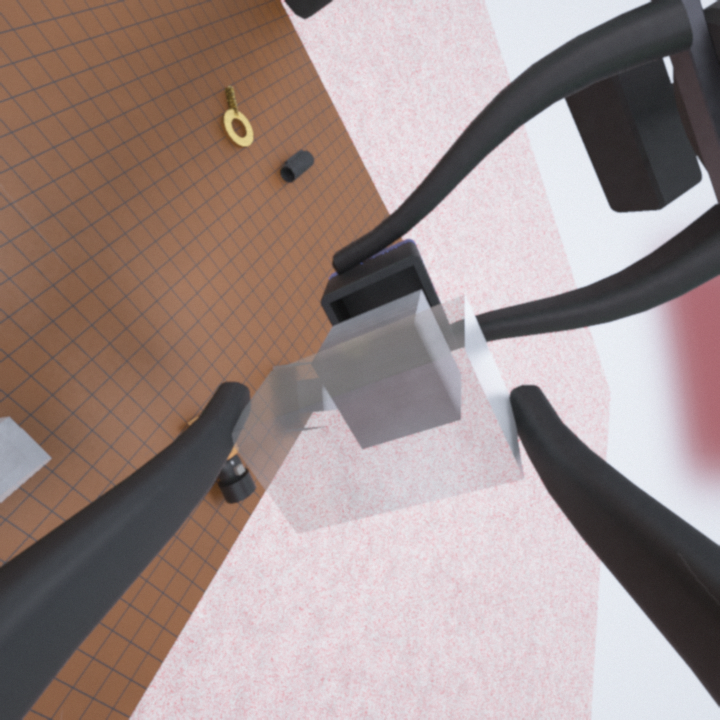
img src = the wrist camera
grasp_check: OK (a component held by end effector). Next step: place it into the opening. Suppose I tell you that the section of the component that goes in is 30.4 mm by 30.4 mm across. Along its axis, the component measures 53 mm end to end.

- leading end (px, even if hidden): [397, 348]
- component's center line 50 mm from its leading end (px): [370, 448]
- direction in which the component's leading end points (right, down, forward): [0.18, -0.46, 0.87]
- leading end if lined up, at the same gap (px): [390, 340]
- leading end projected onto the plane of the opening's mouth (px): [396, 331]

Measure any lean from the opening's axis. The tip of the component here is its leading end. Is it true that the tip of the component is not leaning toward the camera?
No

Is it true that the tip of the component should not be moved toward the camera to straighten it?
Yes

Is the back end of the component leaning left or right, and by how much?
Left, 9°

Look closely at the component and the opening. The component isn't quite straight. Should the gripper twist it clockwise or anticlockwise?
clockwise

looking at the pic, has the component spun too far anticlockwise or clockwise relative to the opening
anticlockwise

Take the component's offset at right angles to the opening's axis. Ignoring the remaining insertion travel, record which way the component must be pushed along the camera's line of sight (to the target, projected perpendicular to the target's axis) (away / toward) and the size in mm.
Toward, 3 mm

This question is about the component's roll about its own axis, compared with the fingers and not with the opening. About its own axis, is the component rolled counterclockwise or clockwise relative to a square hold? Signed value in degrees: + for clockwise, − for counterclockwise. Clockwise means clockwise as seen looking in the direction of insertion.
-27
